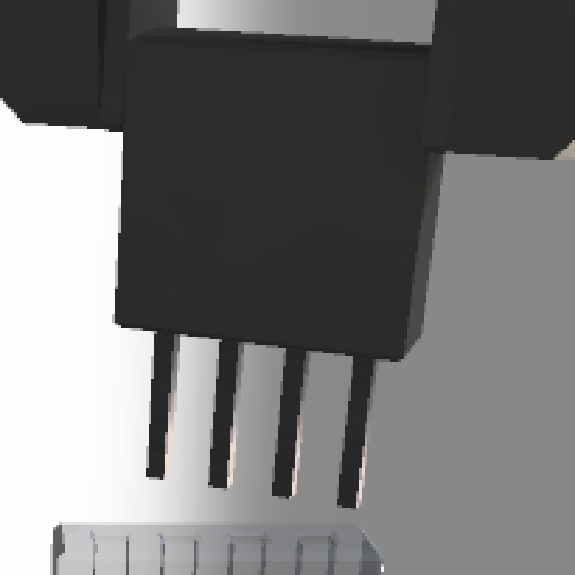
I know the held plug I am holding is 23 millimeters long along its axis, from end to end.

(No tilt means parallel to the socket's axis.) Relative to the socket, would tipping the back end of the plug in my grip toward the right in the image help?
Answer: No
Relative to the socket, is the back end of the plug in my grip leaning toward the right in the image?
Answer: Yes
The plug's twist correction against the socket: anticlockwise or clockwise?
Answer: The twist correction is anticlockwise.
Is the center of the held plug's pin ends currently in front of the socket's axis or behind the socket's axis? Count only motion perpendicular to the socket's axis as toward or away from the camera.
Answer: Behind
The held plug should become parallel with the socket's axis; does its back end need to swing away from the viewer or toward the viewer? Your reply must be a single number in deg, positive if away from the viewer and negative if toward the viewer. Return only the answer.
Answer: 5
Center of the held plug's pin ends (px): (251, 489)
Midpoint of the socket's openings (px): (214, 536)
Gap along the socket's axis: 1 mm
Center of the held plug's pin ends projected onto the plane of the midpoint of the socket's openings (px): (250, 508)
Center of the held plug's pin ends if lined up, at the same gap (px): (215, 517)
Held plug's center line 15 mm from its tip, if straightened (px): (269, 199)
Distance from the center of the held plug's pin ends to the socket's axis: 6 mm
